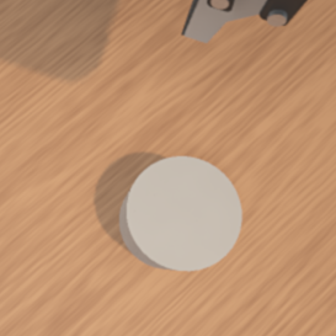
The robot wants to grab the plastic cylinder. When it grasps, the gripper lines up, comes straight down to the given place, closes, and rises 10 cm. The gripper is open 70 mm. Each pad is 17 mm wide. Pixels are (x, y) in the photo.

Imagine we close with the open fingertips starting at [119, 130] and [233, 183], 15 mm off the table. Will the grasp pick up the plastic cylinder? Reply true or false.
false
